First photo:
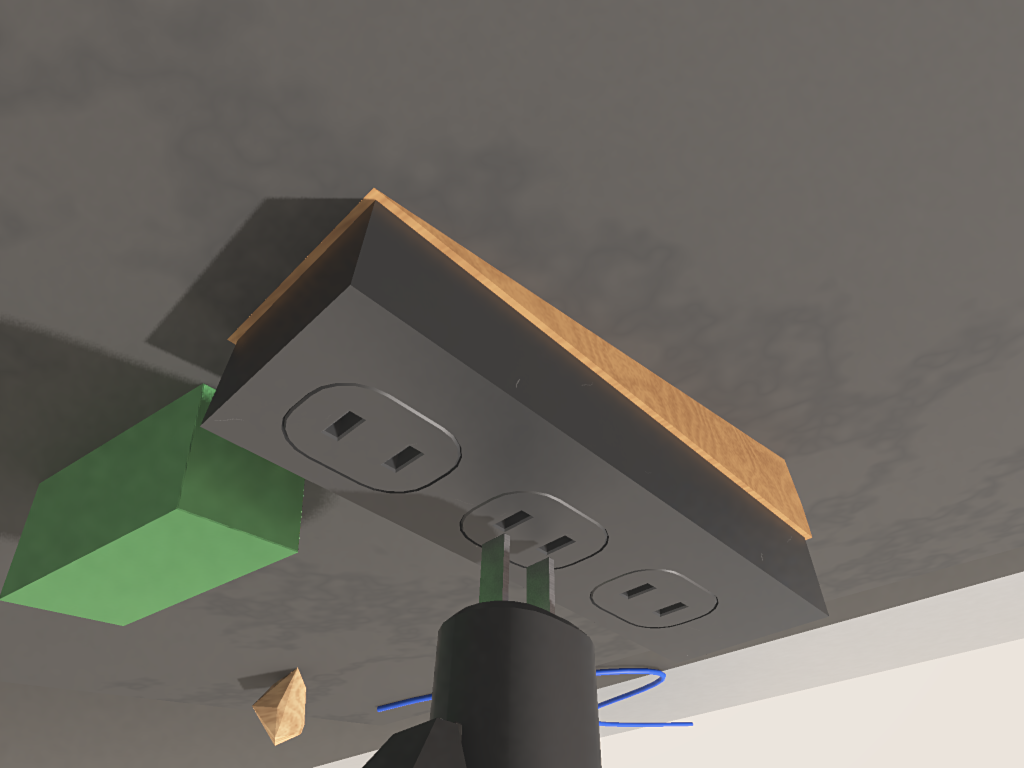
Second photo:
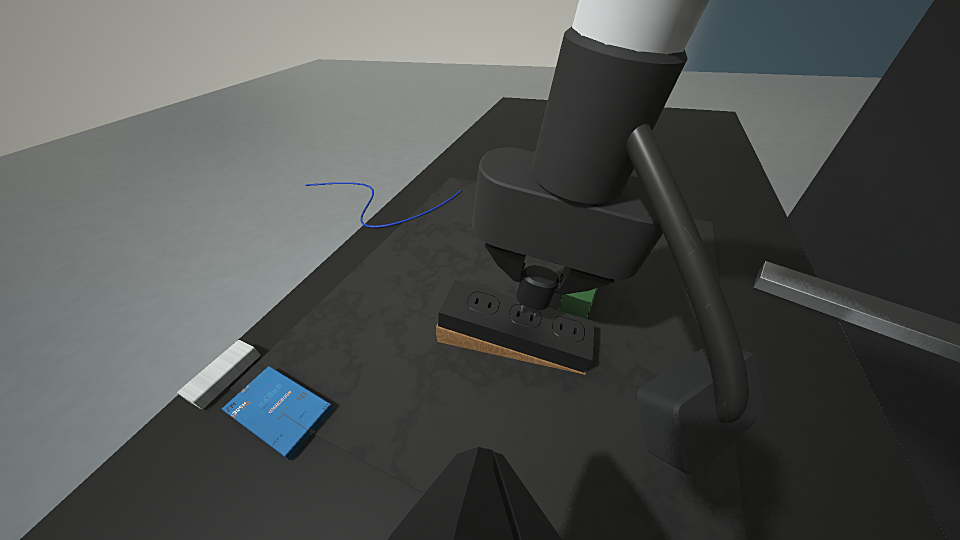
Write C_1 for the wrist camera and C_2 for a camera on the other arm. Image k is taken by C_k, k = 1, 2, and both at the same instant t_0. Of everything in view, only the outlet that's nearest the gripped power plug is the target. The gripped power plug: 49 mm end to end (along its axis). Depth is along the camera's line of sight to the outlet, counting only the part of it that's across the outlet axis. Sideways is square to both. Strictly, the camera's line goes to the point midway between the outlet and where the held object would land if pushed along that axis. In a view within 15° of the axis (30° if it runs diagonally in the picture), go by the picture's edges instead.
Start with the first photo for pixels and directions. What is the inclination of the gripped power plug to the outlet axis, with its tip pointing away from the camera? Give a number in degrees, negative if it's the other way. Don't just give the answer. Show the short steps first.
Tip at (518, 550)
30 mm back along its center line: (516, 707)
If it were straight, that would be at (516, 707)
The difference has a component of 0.0 px away from the camera
At about 1.97 px/mm, that's 0.0 / 1.97 = 0.0 mm
Its rear end leans asin(0.0 / 30) = 0° that way
Answer: 0

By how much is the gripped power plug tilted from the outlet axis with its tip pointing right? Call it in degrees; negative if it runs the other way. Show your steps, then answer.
Tip at (518, 550)
30 mm back along its center line: (516, 707)
If it were straight, that would be at (516, 707)
The difference has a component of 0.0 px right
At about 5.84 px/mm, that's 0.0 / 5.84 = 0.0 mm
Its rear end leans asin(0.0 / 30) = 0° that way
Answer: 0

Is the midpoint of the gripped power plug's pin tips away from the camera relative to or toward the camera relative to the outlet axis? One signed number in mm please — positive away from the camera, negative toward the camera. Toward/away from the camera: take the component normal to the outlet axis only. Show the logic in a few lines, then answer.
The first photo: tip at (518, 550), outlet at (534, 533)
The second photo: tip at (528, 311), outlet at (525, 315)
Let g be the gap along the axis, d the offset away from the first photo's camera, and s the offset to the right in the first photo
s ≈ -3.3 mm
In the first photo it looks 3.4 mm out along the axis: 0.86 g + 0.51 d + 0.01 s = 3.4
In the second photo it looks 1.3 mm across the axis (right is positive): -0.77 d - 0.64 s = 1.3
Solving: g = 3.4 mm, d = 1.1 mm
Answer: 1.1

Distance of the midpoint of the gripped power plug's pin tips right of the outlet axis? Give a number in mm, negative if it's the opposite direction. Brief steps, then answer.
Tip at (518, 550), outlet at (534, 533)
Gap along the axis ≈ 3.3 mm
Pushed straight in, it lands at (518, 536)
Its miss has a component of 15.9 px left
Scale that way ≈ 4.89 px/mm
Offset = 15.9 / 4.89 = 3.3 mm
Answer: -3.3
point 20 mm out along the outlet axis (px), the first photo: (534, 629)
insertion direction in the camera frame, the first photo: [0.02, -0.73, 0.69]
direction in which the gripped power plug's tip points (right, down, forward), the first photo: [0.02, -0.73, 0.69]
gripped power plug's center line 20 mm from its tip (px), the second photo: (533, 297)
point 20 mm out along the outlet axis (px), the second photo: (530, 301)
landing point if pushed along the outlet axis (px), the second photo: (527, 313)
